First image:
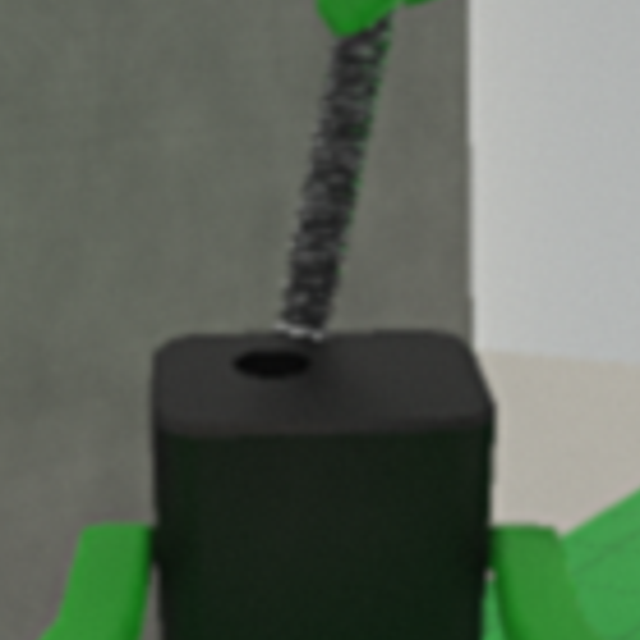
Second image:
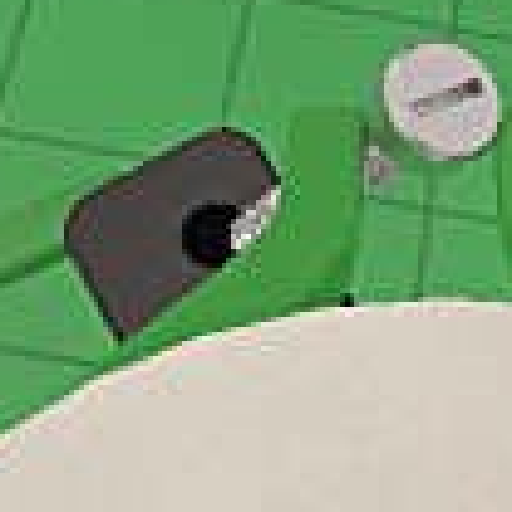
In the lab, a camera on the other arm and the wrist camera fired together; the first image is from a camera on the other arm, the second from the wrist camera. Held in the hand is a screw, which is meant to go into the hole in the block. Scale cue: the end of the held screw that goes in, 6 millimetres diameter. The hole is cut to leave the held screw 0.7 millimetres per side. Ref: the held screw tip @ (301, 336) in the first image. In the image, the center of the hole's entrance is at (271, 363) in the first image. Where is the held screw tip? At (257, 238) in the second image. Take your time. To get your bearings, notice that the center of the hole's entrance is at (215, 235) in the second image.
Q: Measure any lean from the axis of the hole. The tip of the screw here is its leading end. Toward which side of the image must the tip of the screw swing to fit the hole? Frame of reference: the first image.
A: Right
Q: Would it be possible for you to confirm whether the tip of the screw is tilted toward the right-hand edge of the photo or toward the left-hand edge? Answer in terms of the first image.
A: It is tilted toward the left-hand edge.
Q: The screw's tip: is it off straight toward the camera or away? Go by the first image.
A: Toward, by 25°.
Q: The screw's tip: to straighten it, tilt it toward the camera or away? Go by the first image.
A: Away, by 25°.
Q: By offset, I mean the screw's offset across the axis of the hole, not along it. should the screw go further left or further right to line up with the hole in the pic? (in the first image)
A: further left
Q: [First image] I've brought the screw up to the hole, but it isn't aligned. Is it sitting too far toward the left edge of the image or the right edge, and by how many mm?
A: The right edge, 2.8 mm
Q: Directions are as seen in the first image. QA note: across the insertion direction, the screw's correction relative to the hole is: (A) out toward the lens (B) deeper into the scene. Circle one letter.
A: A
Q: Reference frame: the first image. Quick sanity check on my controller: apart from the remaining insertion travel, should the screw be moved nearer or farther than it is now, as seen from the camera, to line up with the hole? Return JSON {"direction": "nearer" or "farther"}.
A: {"direction": "nearer"}
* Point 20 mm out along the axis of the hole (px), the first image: (270, 156)
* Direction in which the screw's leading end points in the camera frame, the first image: [-0.20, 0.98, 0.01]
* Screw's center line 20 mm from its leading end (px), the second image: (340, 177)
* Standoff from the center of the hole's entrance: 1.4 mm
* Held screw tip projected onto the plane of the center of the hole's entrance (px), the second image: (258, 242)
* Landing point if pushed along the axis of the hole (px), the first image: (301, 349)
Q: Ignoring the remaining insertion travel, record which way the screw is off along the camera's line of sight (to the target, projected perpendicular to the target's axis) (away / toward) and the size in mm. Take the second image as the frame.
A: Toward, 2.1 mm
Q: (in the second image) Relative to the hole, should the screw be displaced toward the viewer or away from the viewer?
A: Away from the viewer
